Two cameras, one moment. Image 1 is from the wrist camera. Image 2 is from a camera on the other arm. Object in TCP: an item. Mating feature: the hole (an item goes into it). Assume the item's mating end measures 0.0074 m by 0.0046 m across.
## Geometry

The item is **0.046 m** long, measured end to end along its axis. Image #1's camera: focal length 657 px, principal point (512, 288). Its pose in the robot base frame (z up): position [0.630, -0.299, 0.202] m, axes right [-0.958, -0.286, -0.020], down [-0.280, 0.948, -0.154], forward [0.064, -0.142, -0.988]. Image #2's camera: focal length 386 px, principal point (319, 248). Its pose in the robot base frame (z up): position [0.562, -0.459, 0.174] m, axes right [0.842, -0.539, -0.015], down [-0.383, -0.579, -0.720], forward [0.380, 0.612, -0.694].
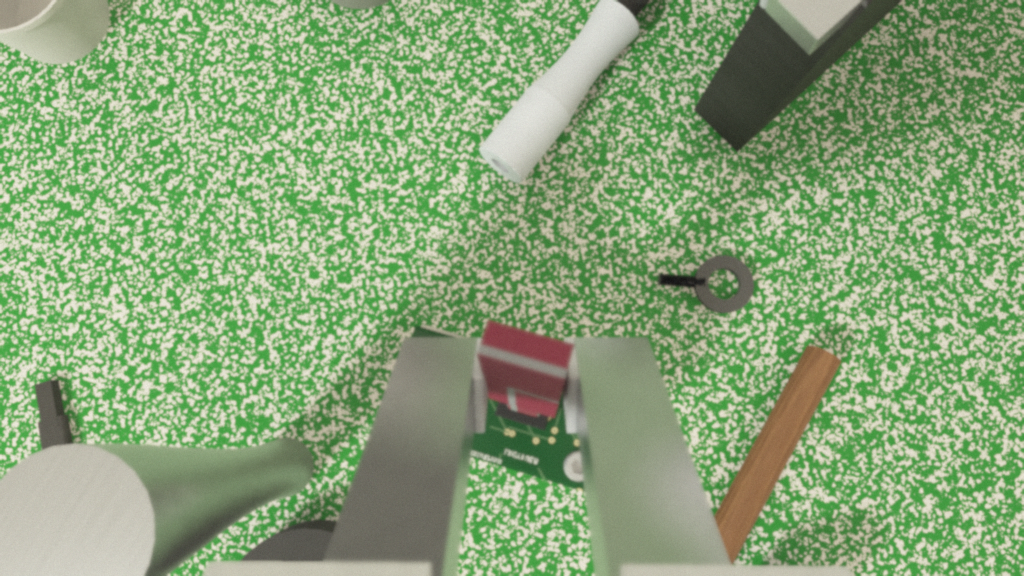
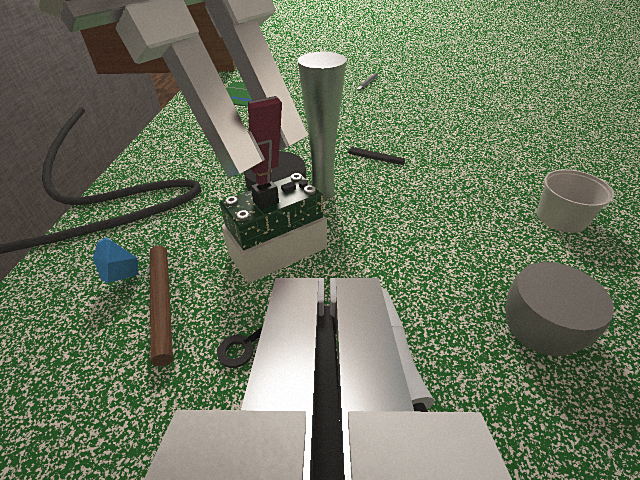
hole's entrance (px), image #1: (525, 403)
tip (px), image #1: (525, 403)
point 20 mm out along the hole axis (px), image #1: (525, 405)
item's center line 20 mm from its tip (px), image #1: (525, 384)
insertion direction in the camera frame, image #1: [0.02, 0.15, 0.99]
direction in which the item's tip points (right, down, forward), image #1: [0.02, 0.34, 0.94]
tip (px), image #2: (263, 181)
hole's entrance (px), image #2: (263, 185)
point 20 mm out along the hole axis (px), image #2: (259, 152)
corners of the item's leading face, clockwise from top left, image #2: (255, 180), (267, 176), (271, 182), (258, 185)
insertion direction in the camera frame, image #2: [0.01, 0.72, 0.69]
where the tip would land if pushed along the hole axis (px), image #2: (263, 186)
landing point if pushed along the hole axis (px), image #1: (525, 403)

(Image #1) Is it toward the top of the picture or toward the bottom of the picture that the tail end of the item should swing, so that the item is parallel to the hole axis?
down

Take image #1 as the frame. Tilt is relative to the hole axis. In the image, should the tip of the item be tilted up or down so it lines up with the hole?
up

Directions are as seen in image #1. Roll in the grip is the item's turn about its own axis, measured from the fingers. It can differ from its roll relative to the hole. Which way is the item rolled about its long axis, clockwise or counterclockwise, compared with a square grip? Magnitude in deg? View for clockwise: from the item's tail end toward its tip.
16.5° clockwise

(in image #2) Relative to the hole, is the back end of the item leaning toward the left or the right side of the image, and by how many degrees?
Toward the right side, 6.9 degrees

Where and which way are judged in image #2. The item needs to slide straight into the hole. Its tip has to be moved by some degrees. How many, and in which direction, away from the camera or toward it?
8.7 degrees, toward the camera.

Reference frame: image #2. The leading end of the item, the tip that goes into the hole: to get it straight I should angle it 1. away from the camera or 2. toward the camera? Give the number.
2
